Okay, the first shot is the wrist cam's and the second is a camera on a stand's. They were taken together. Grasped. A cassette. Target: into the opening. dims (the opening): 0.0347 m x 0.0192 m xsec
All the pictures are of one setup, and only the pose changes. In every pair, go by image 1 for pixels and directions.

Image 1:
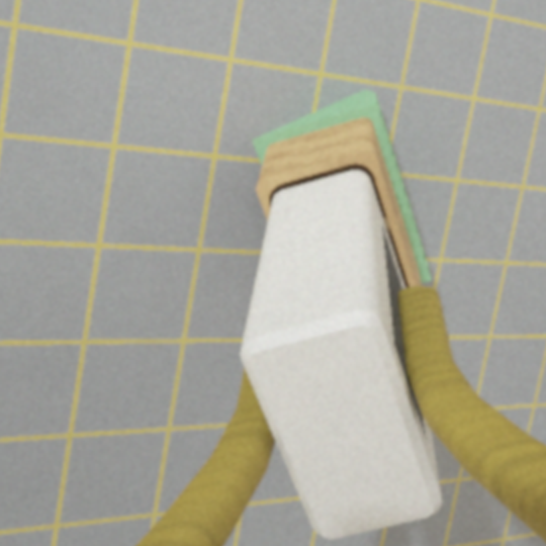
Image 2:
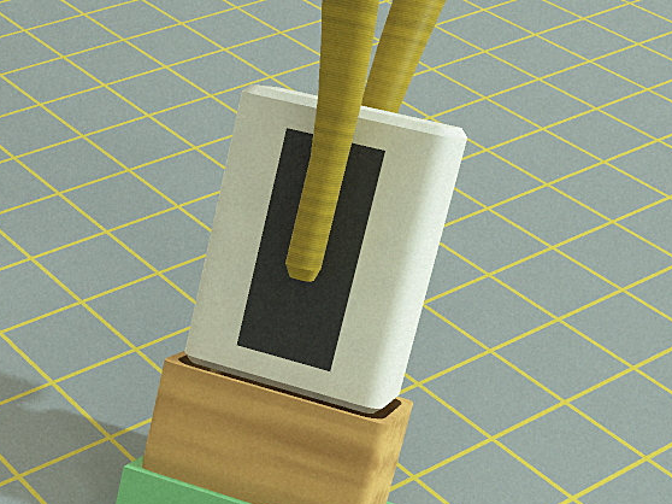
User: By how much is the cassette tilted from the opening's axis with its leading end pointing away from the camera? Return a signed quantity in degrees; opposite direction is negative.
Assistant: 0
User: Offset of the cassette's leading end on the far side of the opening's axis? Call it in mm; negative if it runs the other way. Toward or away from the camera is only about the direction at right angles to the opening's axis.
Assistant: 0.0

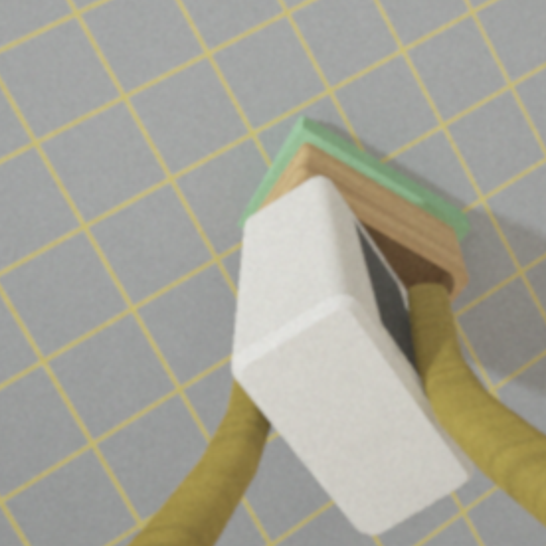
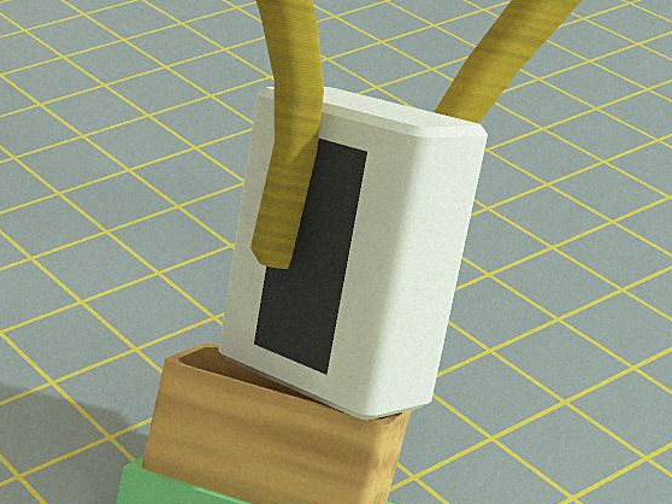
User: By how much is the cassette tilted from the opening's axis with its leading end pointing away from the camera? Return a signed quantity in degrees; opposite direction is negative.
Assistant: +4
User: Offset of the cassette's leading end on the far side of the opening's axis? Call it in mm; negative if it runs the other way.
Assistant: -2.1

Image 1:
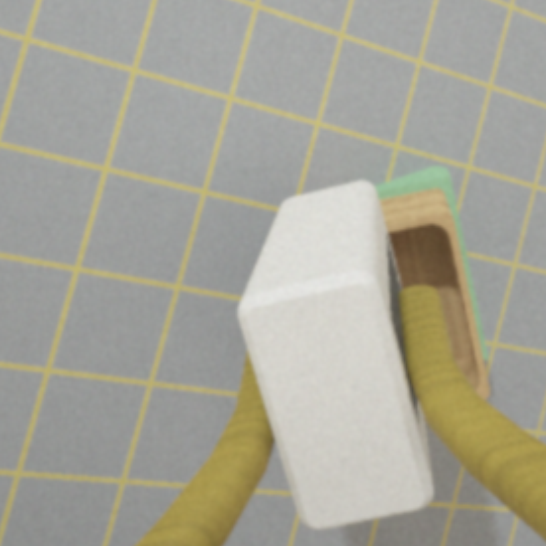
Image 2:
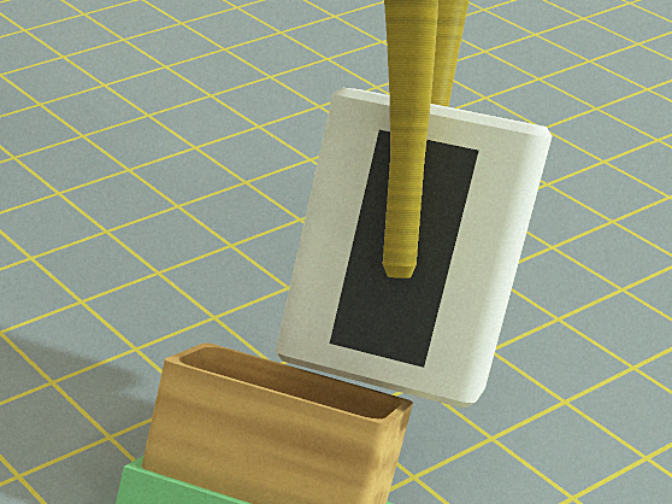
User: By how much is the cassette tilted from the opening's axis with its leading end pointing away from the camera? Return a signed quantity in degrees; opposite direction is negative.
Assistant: -1
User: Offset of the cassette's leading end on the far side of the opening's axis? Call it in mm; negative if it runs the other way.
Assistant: -10.0

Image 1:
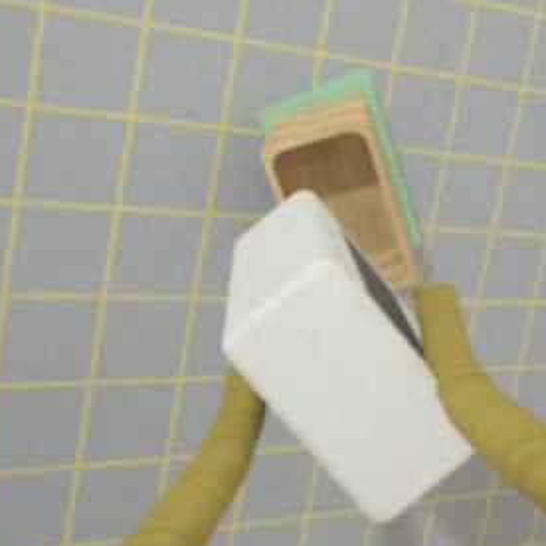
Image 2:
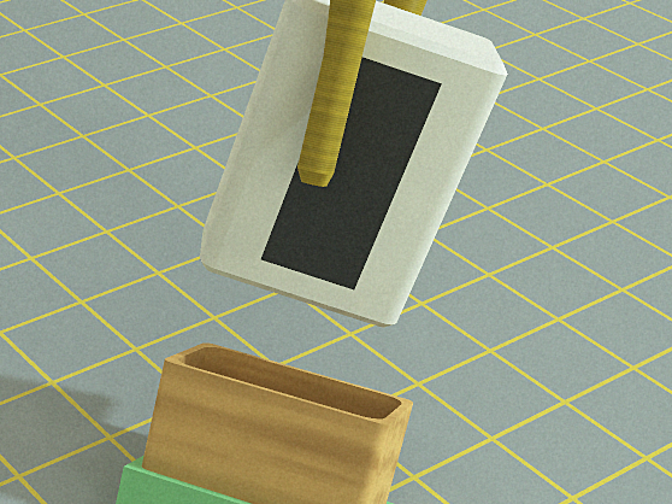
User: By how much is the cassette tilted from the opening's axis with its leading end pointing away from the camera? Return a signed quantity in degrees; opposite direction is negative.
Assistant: +13
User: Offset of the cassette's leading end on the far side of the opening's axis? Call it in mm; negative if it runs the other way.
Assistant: +5.3

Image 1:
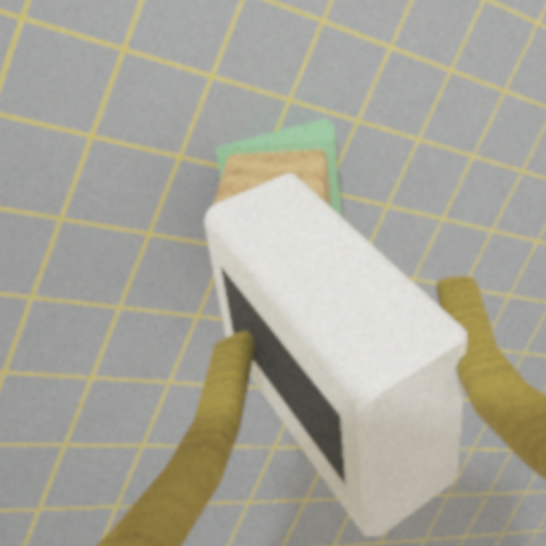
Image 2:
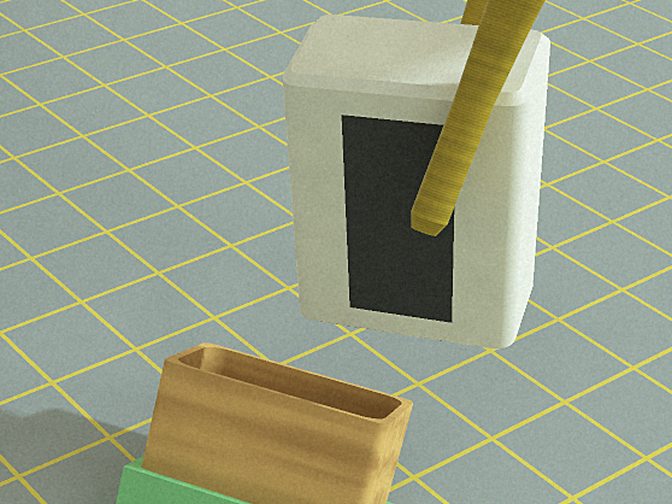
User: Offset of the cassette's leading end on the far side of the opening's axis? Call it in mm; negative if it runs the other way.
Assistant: -15.8

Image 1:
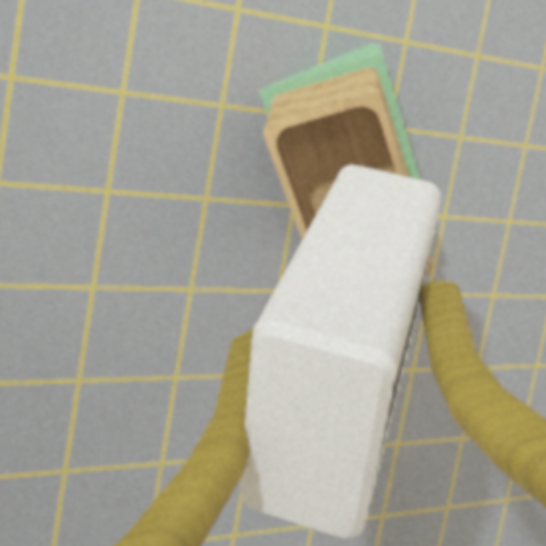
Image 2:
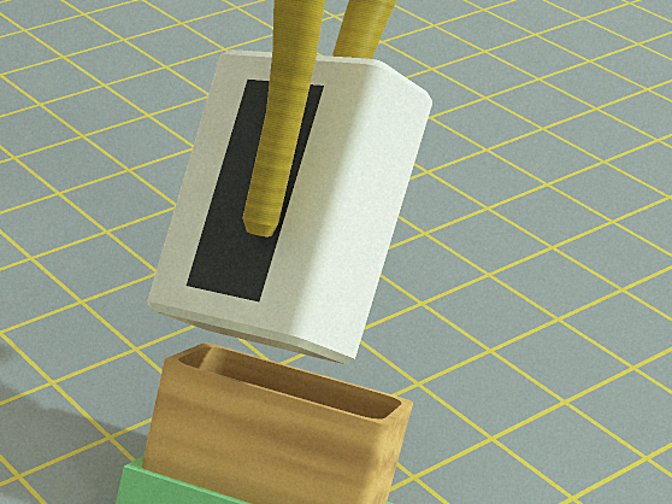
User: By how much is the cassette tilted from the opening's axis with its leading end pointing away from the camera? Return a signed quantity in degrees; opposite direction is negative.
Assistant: -4
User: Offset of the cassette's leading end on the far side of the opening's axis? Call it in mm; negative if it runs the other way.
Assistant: +7.2
